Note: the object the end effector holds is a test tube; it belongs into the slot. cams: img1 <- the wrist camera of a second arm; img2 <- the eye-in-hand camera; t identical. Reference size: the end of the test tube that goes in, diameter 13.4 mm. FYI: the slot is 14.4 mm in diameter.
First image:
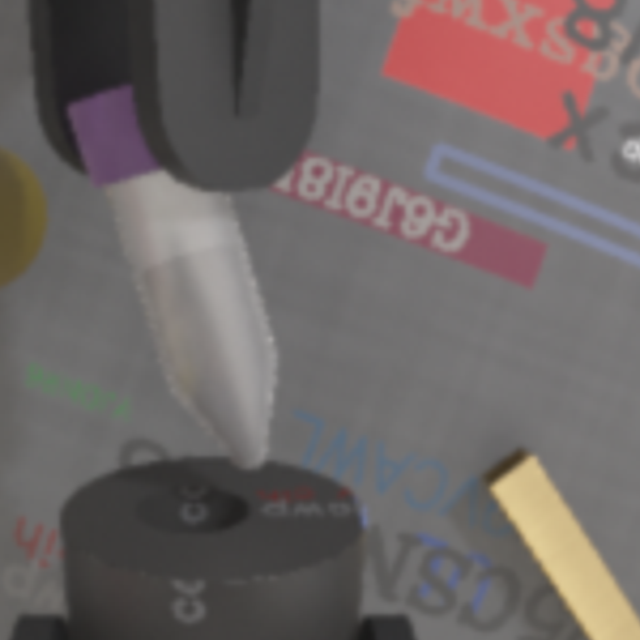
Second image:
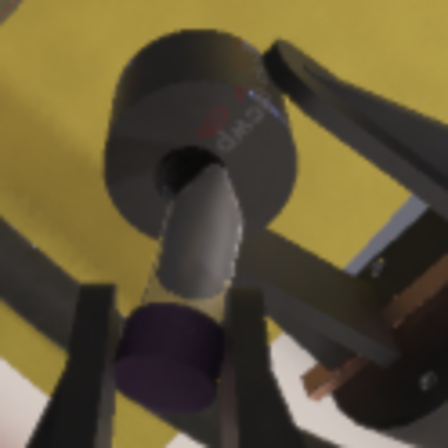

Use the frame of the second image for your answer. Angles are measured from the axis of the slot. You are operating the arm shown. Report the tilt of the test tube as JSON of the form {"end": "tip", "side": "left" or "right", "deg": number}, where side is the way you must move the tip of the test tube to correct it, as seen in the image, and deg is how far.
{"end": "tip", "side": "left", "deg": 12}

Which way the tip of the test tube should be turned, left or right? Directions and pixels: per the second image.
It should be turned to the left.

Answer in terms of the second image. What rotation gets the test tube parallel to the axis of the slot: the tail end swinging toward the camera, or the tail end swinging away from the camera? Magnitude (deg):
12 degrees toward

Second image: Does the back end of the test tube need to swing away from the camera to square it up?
No

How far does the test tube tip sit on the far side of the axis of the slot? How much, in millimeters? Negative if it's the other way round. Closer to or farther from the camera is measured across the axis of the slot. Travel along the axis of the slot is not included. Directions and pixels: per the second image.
-5

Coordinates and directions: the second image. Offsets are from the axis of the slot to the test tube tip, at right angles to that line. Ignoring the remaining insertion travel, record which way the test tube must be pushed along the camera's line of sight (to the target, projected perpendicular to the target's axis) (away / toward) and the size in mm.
Away, 5 mm
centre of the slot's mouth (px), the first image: [192, 509]
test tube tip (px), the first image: [251, 463]
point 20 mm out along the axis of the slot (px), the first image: [191, 354]
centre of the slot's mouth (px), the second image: [190, 178]
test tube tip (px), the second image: [216, 170]
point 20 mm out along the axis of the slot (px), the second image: [191, 238]
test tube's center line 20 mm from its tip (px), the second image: [196, 251]
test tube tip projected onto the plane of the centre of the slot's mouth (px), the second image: [215, 153]
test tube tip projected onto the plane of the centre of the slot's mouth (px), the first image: [250, 509]
